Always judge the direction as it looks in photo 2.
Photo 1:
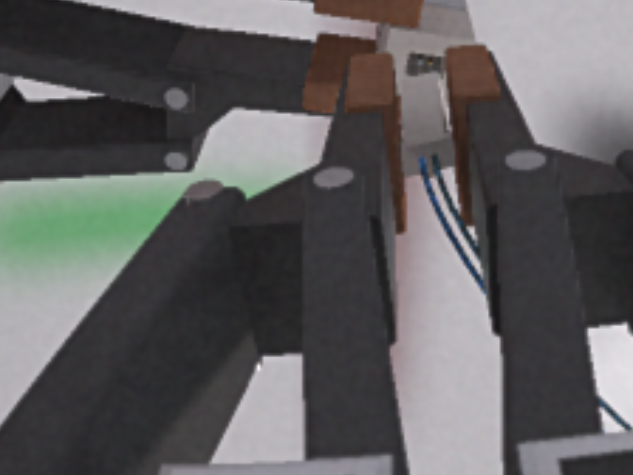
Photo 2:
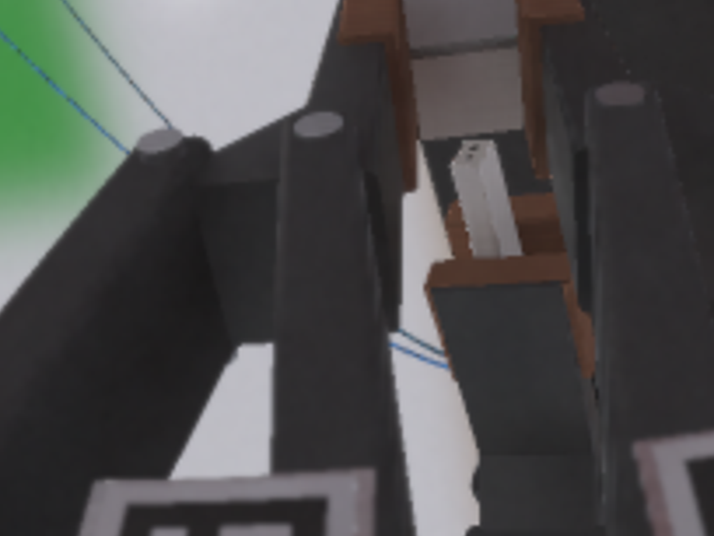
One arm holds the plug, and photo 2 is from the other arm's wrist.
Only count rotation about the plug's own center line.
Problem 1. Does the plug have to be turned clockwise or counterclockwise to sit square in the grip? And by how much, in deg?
Counterclockwise, 9°

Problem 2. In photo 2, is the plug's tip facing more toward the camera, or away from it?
Toward
